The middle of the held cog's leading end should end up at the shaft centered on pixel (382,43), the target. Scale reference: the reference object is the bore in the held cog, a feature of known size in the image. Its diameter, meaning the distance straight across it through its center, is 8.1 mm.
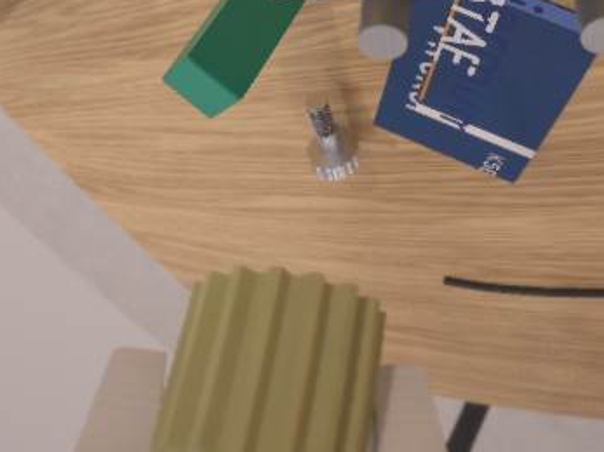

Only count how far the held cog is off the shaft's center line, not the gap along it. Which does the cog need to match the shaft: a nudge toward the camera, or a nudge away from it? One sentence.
It needs a nudge toward the camera.
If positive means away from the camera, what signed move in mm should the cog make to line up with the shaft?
-12.3 mm
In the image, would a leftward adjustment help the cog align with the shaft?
No
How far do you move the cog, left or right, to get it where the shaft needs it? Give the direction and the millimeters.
7.4 mm right
